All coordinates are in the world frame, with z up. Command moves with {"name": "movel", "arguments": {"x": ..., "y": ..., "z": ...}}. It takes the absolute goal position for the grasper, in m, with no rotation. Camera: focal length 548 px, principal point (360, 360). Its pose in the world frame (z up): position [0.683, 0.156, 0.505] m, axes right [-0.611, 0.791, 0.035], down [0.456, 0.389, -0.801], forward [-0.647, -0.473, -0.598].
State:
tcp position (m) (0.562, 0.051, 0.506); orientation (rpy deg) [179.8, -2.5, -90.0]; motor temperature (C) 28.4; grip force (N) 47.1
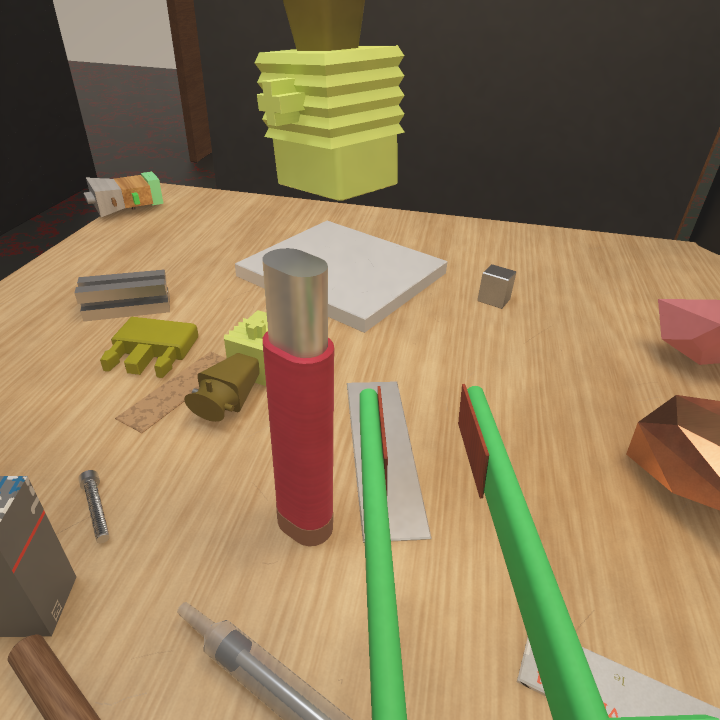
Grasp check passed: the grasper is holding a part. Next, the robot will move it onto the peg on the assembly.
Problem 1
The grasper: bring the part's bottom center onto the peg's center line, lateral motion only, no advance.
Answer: {"name": "movel", "arguments": {"x": 0.581, "y": 0.052, "z": 0.506}}
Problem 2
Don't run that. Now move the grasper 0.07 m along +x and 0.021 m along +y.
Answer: {"name": "movel", "arguments": {"x": 0.632, "y": 0.072, "z": 0.506}}
